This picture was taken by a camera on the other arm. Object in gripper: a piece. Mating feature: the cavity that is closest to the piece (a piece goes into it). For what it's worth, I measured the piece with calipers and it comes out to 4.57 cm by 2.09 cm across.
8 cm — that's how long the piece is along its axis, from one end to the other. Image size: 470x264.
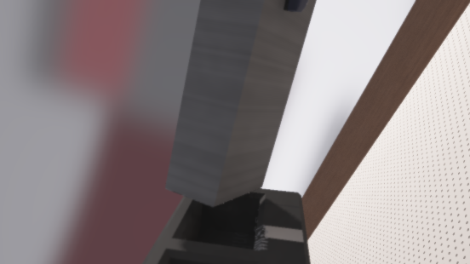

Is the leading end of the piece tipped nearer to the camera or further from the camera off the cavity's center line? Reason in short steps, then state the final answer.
If it were straight, the piece would be seen about 70° from end-on
It's seen about 74° from end-on
Its tail end leans 74 - 70 = 4° further from the camera, so its leading end points nearer to the camera
So: nearer
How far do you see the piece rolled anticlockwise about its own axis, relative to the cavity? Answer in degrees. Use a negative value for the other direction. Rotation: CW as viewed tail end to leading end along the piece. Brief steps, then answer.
Across its leading end, its midline runs from [196, 181] to [239, 196]
Matched to the cavity, that would run from [193, 182] to [241, 194]
So it's rolled about 20° clockwise
So: -20
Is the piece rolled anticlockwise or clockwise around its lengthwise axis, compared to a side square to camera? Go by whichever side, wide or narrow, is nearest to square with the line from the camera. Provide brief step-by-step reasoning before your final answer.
Across its leading end, its midline runs from [196, 181] to [239, 196]
Square to the camera, that would run from [193, 183] to [241, 194]
So it's rolled about 24° clockwise
So: clockwise
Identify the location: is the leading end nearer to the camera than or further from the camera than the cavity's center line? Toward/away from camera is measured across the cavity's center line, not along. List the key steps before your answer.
Leading end at [217, 188], cavity at [224, 212]
Gap along the axis ≈ 6.4 mm
Pushed straight in, it lands at [216, 203]
Its miss has a component of 8.8 px further from the camera
Scale that way ≈ 0.95 px/mm
Offset = 8.8 / 0.95 = 9.3 mm
So: further
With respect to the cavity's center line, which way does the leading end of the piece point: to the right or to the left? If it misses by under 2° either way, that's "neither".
left
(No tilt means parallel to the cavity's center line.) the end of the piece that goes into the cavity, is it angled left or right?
left
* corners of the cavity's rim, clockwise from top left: [203, 188], [260, 194], [254, 246], [178, 236]
